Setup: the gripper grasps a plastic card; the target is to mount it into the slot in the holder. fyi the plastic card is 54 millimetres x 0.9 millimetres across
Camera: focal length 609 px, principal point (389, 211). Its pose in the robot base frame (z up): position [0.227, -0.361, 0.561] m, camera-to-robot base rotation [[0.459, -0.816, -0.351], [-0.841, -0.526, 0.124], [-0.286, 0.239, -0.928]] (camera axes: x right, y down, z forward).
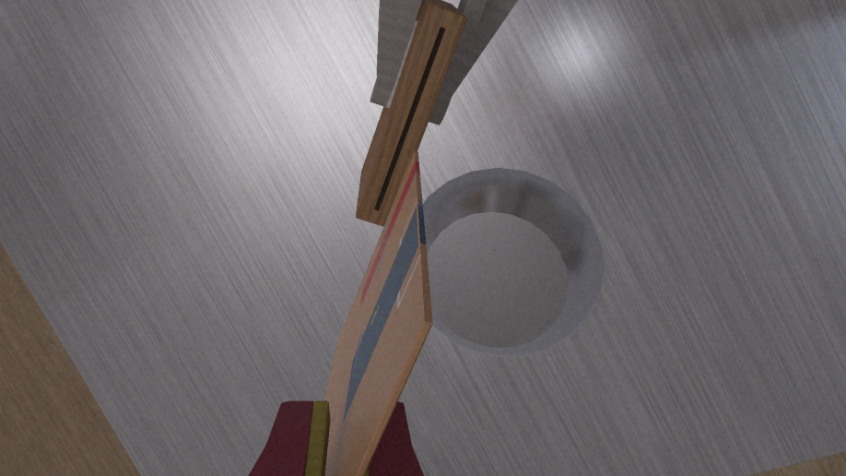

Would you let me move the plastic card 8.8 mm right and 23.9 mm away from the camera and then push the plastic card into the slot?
Not yet. That move goes the wrong way. Swing the plastic card's back end 6 degrees away from the camera, pivoting on its tip. Move the plastic card 8.8 mm right and 23.9 mm toward the camera. Then slide it straight in.
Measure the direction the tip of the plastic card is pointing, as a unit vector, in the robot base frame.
[-0.08, 0.25, -0.96]
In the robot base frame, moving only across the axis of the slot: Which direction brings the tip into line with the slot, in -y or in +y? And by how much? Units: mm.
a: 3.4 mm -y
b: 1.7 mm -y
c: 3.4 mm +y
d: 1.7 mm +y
c
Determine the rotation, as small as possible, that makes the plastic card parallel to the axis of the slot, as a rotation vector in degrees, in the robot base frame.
[4, -4, -2]
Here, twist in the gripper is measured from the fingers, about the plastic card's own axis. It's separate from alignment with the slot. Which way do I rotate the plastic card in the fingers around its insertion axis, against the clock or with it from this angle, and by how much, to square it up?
Against the clock, 21°
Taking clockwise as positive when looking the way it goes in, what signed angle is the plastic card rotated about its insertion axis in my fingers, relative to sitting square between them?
21°
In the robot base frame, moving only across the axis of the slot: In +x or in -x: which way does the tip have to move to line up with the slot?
+x
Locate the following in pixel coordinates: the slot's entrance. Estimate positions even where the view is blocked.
(407, 124)
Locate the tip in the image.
(375, 250)
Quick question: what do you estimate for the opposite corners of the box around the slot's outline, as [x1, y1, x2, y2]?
[374, 29, 444, 208]
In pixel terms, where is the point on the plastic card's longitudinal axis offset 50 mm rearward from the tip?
(361, 356)
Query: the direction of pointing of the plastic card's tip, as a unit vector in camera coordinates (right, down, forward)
[0.03, -0.30, 0.96]
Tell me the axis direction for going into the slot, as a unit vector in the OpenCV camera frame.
[0.00, -0.40, 0.92]
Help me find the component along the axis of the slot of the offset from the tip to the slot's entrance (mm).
29.6 mm
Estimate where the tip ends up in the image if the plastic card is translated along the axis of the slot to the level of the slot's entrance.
(377, 204)
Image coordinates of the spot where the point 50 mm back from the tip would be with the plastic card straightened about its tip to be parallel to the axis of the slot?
(369, 383)
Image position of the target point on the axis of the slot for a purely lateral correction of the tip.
(411, 158)
